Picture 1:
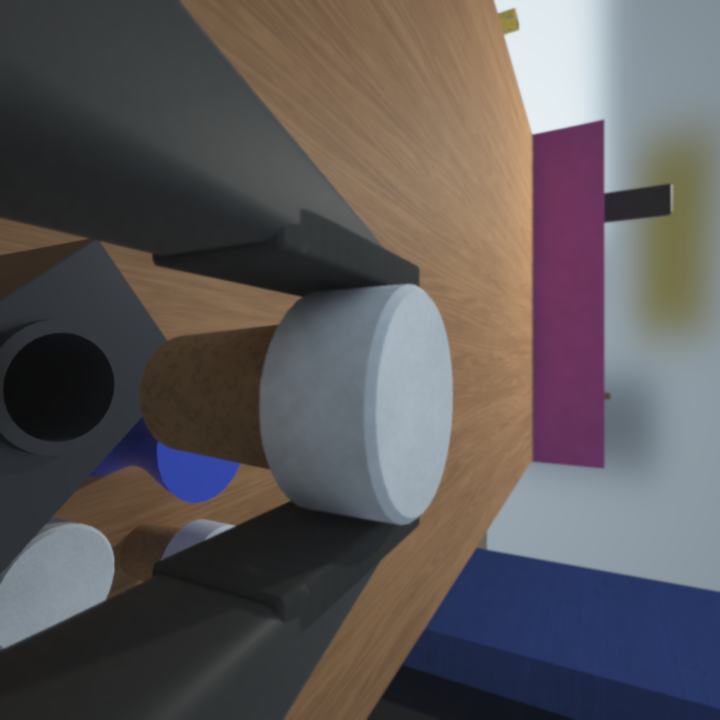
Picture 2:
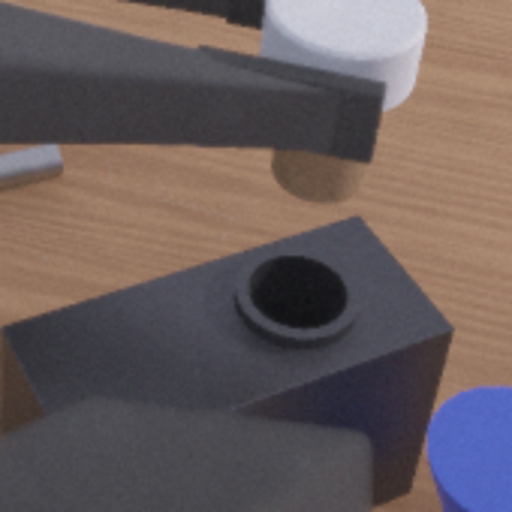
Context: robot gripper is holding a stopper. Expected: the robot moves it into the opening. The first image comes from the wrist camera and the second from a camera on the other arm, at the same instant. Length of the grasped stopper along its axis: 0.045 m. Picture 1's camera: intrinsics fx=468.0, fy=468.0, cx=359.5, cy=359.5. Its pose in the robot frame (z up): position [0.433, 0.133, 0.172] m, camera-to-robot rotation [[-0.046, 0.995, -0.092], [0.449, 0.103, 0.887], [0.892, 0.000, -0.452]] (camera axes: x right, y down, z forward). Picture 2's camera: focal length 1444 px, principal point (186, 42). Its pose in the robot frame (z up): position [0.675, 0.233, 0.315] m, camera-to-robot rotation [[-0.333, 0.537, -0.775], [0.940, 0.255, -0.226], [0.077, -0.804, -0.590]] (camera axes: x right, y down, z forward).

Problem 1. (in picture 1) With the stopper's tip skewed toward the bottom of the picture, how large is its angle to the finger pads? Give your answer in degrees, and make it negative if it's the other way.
0
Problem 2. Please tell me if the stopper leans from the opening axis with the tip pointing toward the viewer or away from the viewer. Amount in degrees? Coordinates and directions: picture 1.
0°
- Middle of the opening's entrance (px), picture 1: (64, 386)
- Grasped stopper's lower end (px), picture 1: (189, 392)
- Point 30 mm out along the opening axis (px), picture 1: (159, 391)
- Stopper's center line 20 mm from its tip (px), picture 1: (278, 396)
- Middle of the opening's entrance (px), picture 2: (297, 291)
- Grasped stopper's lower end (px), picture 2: (318, 171)
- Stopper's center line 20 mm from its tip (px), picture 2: (330, 101)
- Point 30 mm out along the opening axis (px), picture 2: (314, 197)
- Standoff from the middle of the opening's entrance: 37.9 mm
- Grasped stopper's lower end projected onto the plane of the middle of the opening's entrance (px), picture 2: (297, 291)
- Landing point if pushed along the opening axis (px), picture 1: (64, 386)
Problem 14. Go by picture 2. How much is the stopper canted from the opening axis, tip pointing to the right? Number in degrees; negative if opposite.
0
